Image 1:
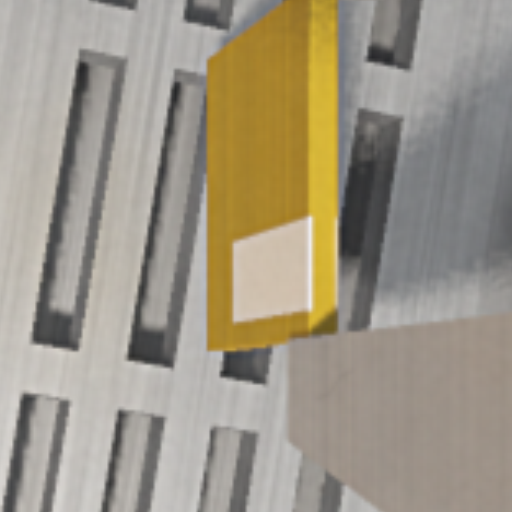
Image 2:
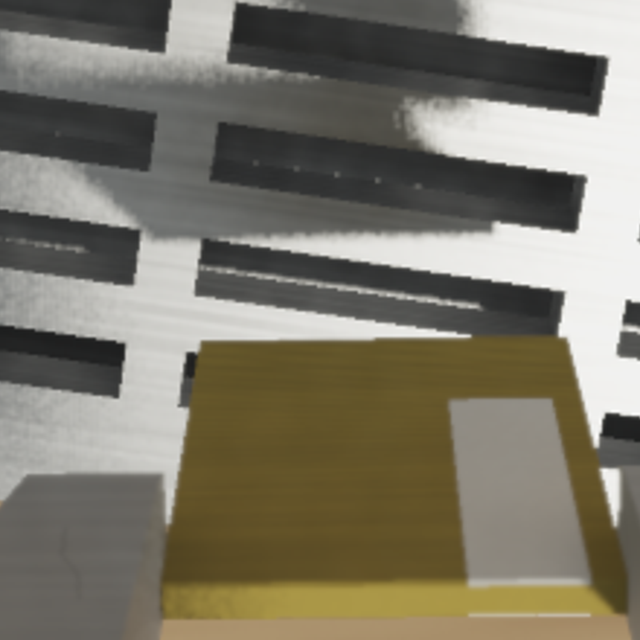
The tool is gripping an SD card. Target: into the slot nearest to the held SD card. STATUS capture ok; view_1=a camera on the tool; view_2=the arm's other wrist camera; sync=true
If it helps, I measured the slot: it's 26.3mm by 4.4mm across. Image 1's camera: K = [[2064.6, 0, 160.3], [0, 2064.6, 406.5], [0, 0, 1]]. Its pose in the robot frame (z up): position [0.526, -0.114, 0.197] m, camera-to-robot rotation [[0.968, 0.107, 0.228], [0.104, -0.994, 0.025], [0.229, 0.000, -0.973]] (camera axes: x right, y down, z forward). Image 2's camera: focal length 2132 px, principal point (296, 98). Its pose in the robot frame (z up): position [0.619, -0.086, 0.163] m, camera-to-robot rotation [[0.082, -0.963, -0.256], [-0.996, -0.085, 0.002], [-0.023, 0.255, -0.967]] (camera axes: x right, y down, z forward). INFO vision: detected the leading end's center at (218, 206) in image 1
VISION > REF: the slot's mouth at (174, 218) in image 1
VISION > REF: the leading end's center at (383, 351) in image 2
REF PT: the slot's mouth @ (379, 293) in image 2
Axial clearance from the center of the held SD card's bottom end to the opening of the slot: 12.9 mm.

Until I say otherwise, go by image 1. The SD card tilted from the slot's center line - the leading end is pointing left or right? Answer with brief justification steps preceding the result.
Leading end at (218, 206)
30 mm back along its center line: (316, 163)
If it were straight, that would be at (329, 164)
The difference has a component of 13.6 px left
At about 13.95 px/mm, that's 13.6 / 13.95 = 1.0 mm
Its back end leans asin(1.0 / 30) = 2° that way, so its leading end points right
Answer: right

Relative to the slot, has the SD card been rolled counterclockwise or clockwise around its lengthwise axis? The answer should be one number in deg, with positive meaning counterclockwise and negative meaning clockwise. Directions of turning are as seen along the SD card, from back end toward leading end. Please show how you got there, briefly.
Across its leading end, its midline runs from (218, 60) to (218, 351)
Matched to the slot, that would run from (241, 63) to (194, 348)
So it's rolled about 10° counterclockwise
Answer: 10
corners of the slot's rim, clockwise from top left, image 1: (174, 68), (221, 78), (173, 368), (125, 360)
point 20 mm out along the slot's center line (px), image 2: (384, 403)
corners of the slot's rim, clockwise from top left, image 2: (201, 238), (566, 290), (555, 348), (193, 295)
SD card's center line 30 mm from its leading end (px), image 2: (392, 581)
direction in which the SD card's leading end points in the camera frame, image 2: [0.02, -0.29, 0.96]
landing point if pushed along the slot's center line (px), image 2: (380, 285)
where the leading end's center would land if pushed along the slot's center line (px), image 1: (180, 219)

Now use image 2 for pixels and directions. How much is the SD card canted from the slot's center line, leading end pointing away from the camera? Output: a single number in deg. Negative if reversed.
-2

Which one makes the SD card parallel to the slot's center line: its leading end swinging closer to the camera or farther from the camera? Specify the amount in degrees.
farther, 2°
